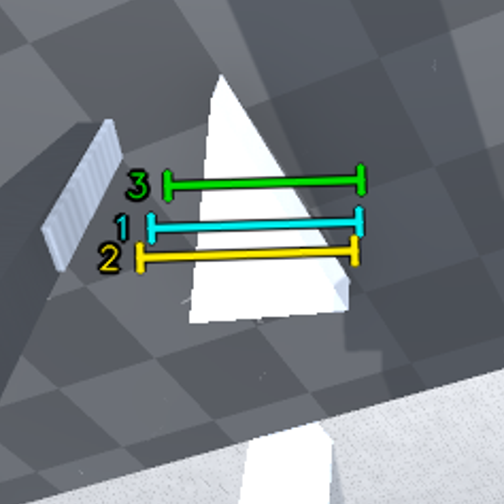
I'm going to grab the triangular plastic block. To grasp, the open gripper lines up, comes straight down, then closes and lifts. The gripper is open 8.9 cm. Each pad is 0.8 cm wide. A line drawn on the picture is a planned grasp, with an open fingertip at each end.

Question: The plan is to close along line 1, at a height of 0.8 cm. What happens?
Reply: It's held firmly, and lifts cleanly.
